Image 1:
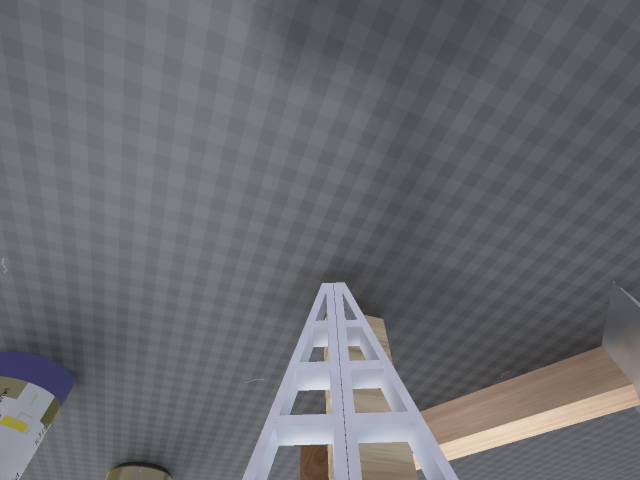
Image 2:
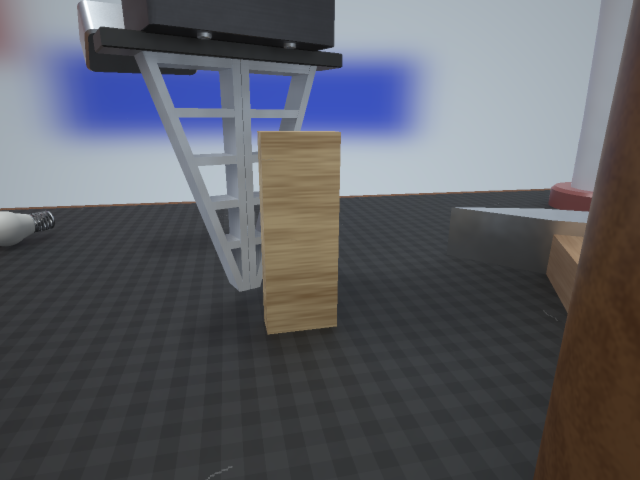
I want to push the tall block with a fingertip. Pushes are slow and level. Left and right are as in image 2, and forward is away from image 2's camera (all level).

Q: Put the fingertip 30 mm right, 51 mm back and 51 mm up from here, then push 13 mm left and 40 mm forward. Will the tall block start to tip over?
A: Yes.
